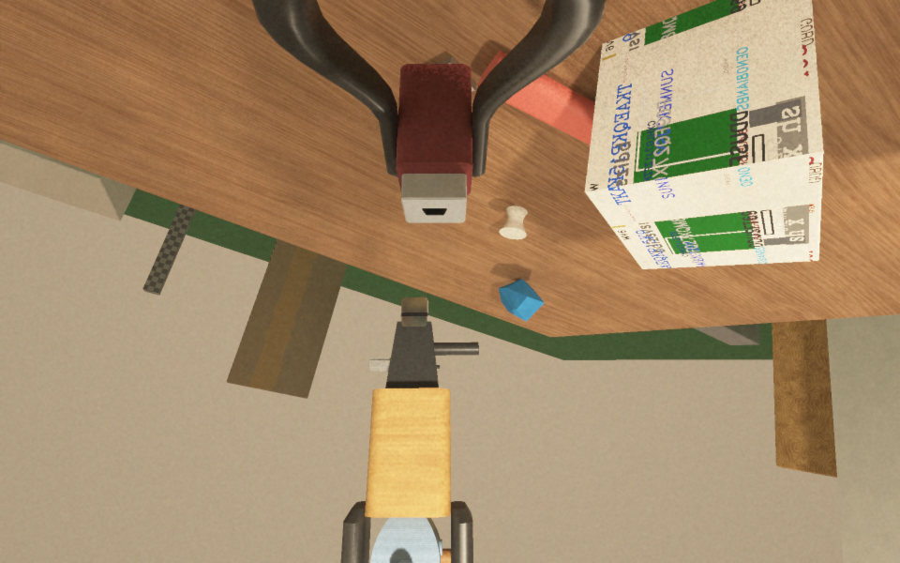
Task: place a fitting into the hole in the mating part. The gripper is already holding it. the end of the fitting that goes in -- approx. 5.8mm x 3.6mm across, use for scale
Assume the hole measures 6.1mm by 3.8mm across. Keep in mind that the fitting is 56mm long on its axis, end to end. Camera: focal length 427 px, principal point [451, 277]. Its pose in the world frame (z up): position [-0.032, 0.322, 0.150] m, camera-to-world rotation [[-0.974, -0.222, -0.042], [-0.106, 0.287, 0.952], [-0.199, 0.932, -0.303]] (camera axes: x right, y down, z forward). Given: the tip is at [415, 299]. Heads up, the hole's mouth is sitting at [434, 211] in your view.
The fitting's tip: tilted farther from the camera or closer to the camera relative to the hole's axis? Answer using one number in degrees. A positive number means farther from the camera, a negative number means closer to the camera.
+5

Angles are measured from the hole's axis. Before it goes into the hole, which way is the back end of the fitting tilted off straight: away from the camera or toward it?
The back end is tilted 5° toward the camera.

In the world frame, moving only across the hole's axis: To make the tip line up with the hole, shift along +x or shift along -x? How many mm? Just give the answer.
-x, 4.0 mm

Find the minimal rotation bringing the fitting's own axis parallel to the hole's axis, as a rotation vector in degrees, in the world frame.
[-4, 0, -1]

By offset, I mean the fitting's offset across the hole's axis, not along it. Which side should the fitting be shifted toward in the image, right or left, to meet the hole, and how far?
Right, 4.0 mm

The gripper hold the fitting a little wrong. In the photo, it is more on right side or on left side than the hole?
Left side

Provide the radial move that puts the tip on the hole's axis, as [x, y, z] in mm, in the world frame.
[-4.0, 0.6, -0.8]

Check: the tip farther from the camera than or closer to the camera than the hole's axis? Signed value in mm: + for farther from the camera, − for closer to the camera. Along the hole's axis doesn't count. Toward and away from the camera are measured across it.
-0.8

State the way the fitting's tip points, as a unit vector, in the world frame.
[0.19, 0.10, -0.98]

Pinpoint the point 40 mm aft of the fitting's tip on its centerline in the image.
[409, 502]

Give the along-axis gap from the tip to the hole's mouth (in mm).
22.2 mm

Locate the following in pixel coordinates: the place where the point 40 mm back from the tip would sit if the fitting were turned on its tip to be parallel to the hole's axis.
[410, 499]

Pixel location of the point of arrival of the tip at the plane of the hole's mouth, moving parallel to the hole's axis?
[418, 209]

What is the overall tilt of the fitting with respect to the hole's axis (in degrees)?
5 deg
